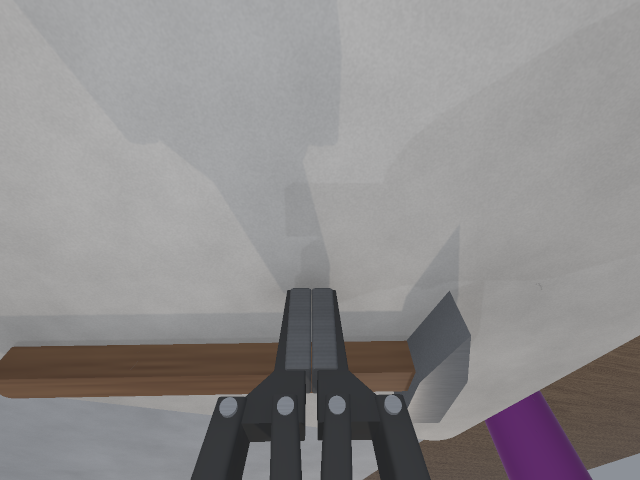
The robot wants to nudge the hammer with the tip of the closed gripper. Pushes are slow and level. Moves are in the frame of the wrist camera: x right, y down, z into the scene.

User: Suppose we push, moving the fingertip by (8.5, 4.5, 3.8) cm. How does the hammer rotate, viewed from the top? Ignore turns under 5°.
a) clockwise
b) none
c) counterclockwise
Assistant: a
